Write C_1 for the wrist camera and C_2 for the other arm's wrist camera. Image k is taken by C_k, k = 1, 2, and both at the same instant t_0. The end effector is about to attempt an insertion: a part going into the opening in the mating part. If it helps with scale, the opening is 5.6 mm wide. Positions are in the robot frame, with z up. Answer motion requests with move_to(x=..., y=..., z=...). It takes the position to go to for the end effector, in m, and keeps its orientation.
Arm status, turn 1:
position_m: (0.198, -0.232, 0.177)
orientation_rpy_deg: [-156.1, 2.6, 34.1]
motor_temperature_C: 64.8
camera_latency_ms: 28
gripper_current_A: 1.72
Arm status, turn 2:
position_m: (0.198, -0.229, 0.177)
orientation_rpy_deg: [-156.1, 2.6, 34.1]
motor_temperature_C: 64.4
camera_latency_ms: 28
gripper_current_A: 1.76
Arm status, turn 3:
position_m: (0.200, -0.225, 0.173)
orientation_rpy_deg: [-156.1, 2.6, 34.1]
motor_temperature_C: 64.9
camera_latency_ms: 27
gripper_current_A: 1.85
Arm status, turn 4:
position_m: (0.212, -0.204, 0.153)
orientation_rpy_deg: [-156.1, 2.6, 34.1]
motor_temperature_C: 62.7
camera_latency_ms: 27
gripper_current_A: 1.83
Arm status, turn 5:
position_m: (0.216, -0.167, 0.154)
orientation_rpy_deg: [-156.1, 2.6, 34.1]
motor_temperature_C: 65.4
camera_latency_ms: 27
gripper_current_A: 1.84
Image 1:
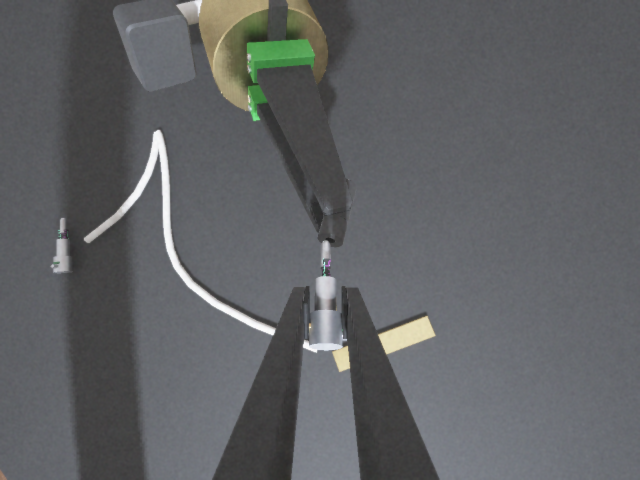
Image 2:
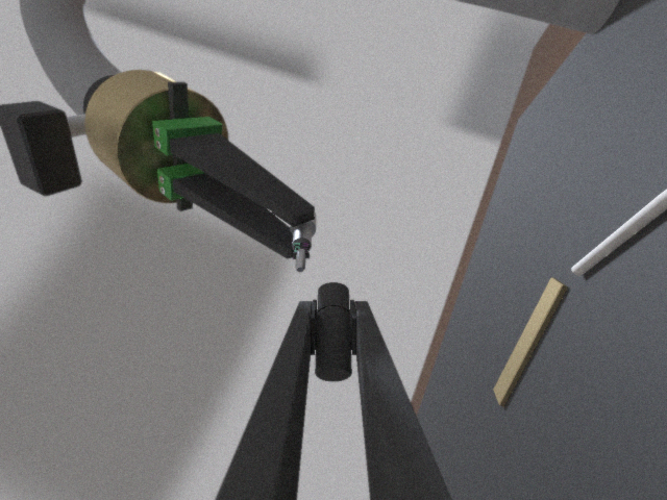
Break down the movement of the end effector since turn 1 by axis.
(0.018, 0.065, -0.023)
